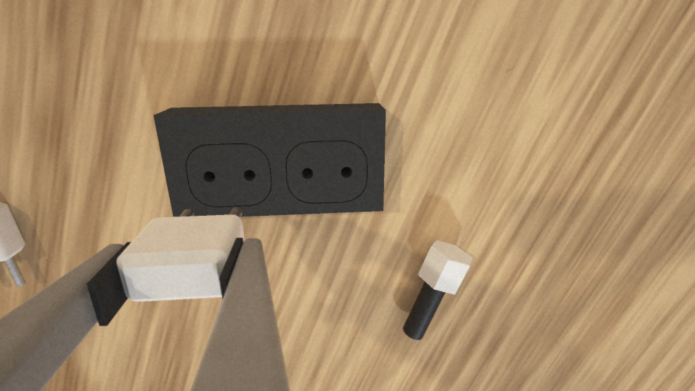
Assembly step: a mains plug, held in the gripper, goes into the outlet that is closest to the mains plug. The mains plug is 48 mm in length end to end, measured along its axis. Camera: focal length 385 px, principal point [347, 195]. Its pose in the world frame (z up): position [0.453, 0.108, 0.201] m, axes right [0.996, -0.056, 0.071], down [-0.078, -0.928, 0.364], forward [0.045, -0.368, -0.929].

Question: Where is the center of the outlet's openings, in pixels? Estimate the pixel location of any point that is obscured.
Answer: [229, 176]

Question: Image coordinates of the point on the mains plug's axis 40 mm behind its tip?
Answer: [181, 267]

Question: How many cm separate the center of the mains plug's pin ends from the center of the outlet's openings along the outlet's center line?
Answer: 3.34 cm

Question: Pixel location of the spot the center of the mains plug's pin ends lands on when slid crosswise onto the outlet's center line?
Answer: [211, 202]

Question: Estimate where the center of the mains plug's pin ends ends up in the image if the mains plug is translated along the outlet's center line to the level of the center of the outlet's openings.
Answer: [230, 184]

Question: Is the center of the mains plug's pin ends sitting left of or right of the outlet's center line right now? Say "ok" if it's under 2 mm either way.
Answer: ok

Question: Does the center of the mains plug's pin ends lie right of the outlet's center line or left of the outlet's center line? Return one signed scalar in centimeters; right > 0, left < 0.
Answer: +0.01

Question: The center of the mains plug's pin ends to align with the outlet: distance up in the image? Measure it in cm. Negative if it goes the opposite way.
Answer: +0.42

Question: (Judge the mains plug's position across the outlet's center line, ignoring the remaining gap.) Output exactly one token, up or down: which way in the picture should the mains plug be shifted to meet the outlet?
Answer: up

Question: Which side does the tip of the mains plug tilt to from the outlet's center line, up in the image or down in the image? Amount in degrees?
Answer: up, 1°

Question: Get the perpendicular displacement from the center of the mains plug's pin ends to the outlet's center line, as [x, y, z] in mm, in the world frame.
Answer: [0.1, 4.2, 0.0]

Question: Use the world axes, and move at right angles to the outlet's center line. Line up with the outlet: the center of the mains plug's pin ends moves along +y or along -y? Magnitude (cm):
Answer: +y, 0.42 cm

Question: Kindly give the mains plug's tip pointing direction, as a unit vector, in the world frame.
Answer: [-0.01, 0.02, -1.00]

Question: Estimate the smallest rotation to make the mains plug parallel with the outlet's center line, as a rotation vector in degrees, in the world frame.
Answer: [-1, 0, 0]

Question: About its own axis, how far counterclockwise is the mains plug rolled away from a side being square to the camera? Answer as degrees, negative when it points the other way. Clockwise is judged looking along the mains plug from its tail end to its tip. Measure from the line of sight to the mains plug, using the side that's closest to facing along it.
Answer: +34
